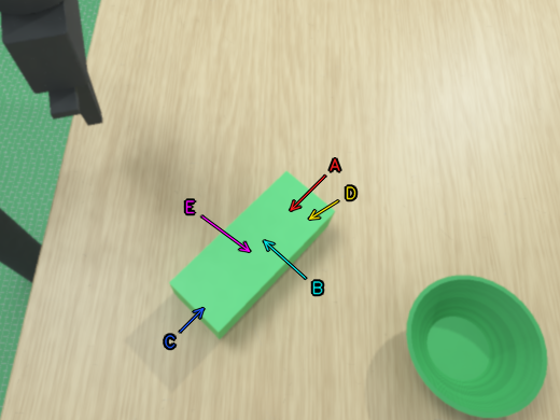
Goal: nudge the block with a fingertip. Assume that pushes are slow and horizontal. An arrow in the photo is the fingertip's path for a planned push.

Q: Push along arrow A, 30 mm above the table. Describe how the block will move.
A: It slides along with almost no turn.
